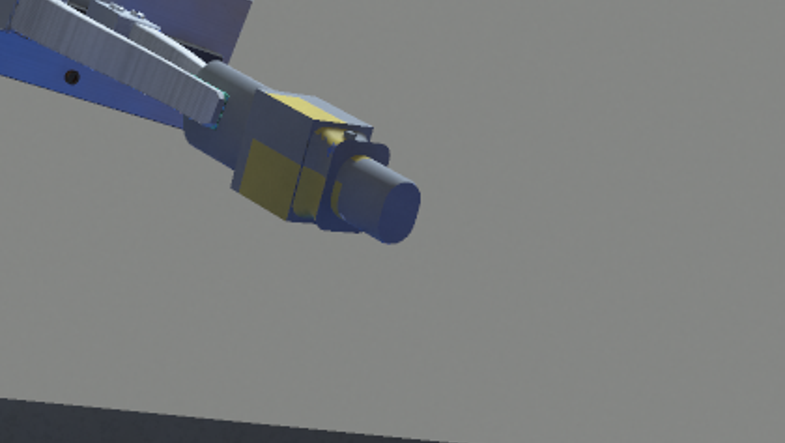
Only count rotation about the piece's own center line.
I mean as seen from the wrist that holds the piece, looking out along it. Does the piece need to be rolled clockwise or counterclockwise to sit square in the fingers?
counterclockwise

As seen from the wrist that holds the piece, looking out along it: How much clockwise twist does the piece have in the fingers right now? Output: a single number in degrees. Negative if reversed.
8
